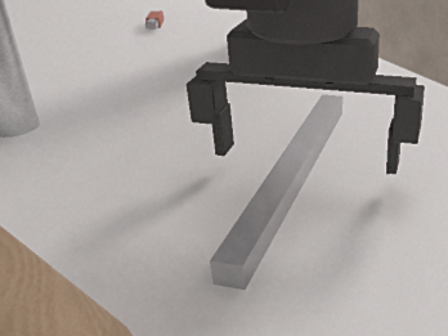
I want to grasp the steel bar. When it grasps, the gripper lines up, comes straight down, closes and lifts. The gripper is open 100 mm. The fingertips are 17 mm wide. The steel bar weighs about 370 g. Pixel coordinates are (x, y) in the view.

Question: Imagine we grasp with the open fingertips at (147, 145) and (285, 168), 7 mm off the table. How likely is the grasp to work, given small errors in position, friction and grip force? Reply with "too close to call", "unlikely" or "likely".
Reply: unlikely
